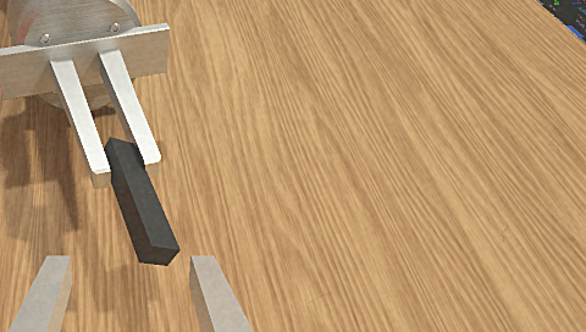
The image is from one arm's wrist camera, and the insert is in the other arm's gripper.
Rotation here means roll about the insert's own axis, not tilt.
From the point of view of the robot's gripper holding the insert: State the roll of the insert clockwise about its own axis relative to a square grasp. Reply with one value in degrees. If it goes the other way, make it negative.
-30
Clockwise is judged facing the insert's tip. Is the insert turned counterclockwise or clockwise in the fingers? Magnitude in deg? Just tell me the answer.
30 deg clockwise
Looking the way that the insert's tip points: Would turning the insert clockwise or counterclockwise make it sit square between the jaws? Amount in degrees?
30 deg clockwise
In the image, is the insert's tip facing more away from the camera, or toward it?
toward
